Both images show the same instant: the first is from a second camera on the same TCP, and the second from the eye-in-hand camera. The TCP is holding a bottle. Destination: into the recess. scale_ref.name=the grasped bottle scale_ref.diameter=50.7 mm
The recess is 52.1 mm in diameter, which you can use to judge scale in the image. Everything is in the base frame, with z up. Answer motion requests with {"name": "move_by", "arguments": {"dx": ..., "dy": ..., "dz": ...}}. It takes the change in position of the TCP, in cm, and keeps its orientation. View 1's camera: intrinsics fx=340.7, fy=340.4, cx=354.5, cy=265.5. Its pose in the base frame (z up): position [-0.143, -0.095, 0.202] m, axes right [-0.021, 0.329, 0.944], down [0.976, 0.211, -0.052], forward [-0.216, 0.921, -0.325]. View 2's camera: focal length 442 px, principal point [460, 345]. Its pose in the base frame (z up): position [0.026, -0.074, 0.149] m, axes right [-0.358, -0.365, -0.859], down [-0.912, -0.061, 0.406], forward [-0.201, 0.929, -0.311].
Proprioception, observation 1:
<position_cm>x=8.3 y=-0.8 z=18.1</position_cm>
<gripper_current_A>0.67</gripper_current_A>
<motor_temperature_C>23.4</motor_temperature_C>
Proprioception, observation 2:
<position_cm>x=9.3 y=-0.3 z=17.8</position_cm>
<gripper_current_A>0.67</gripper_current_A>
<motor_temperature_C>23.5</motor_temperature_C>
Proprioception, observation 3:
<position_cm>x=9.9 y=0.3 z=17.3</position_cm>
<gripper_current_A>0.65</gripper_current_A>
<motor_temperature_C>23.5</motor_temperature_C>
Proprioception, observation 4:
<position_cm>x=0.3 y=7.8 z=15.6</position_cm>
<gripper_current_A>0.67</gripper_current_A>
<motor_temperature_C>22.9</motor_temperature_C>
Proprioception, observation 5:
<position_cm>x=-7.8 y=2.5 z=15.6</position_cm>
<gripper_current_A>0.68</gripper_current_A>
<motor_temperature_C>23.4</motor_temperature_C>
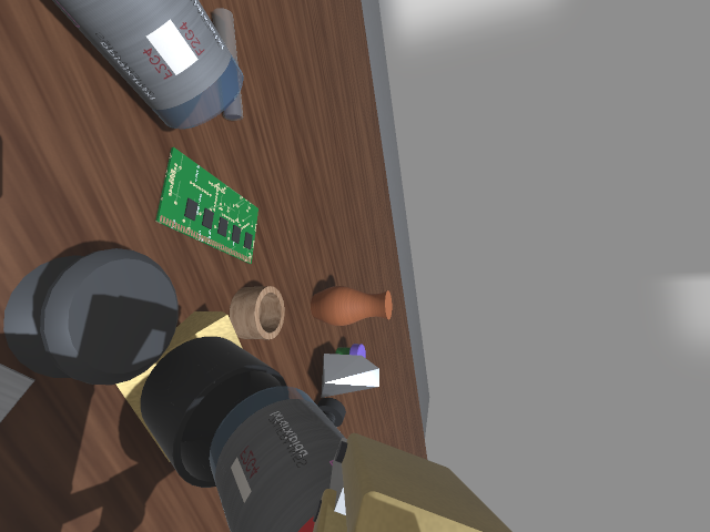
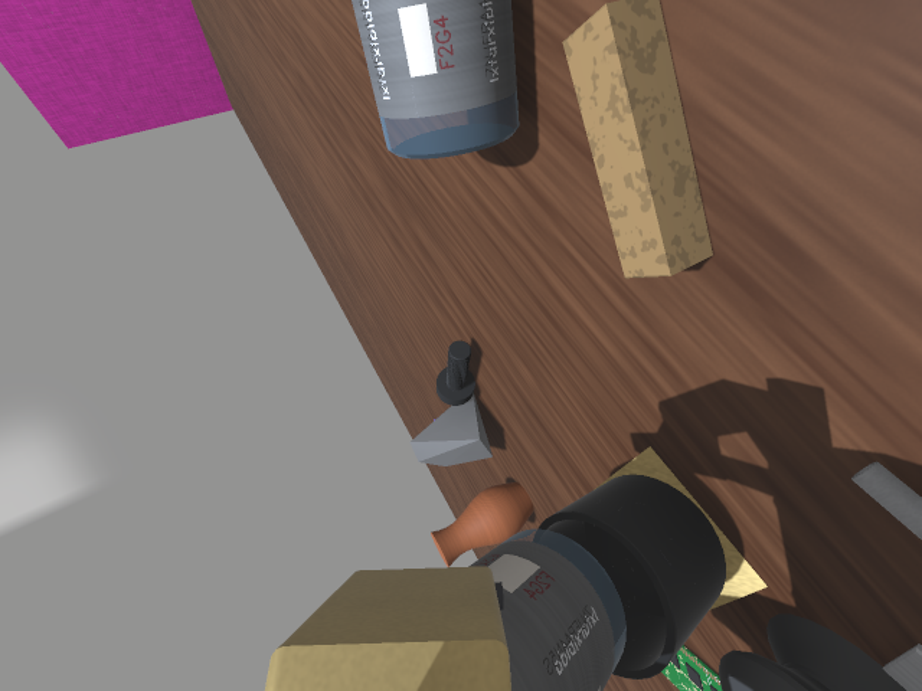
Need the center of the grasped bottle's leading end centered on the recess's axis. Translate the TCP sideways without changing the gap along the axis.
{"name": "move_by", "arguments": {"dx": 0.0, "dy": -0.7, "dz": -0.3}}
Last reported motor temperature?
23.4 C
